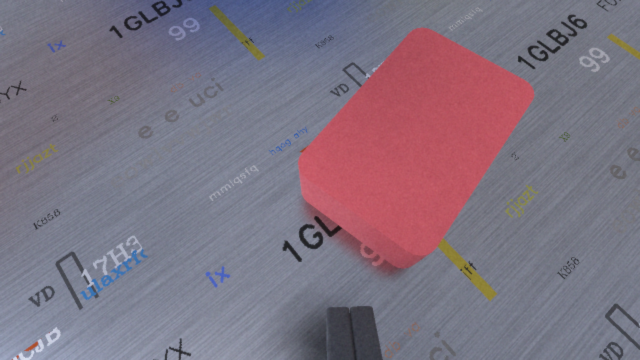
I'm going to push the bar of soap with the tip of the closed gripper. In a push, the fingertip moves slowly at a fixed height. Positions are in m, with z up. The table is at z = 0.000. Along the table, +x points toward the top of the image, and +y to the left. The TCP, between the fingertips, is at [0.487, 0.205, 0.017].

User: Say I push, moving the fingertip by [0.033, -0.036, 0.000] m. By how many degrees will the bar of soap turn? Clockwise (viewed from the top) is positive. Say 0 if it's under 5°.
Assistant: -18
